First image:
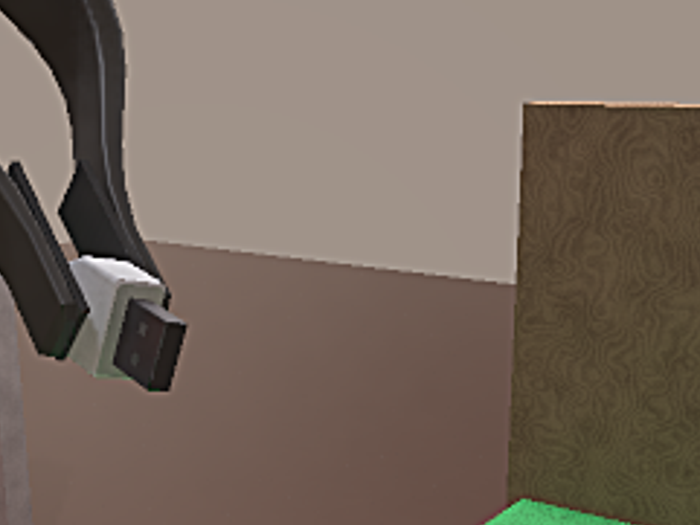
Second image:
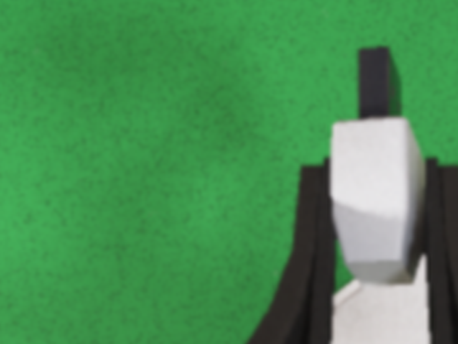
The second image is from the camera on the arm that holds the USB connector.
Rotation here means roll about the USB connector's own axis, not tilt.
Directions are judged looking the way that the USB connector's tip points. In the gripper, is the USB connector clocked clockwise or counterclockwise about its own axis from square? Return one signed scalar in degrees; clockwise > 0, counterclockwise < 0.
-10.0
